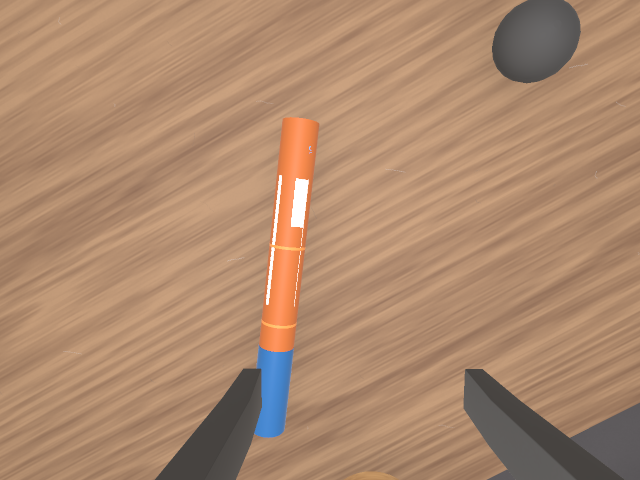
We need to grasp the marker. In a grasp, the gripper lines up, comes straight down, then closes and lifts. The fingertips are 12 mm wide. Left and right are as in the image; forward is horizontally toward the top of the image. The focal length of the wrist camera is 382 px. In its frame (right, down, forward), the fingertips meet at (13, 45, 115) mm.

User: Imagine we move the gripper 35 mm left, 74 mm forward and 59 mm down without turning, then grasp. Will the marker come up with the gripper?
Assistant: Yes

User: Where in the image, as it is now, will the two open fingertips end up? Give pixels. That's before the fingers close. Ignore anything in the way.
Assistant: (200, 158) and (340, 158)
